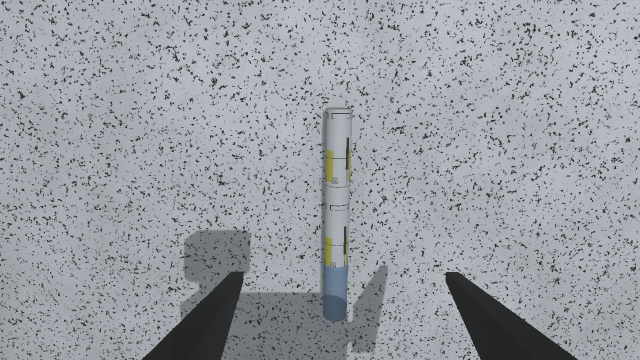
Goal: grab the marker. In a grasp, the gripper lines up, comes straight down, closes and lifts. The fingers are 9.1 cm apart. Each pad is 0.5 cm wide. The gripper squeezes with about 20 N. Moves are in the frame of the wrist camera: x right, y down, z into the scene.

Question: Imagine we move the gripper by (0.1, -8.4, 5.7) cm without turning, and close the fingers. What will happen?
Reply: It's held firmly, and lifts cleanly.

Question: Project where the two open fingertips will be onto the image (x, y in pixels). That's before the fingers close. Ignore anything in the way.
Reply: (264, 112) and (415, 112)

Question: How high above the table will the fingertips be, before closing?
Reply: 0.7 cm

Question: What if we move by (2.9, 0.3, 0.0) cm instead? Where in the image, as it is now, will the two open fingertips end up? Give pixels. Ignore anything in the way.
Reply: (307, 281) and (510, 282)

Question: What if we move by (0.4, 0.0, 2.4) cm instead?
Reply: (259, 263) and (437, 264)
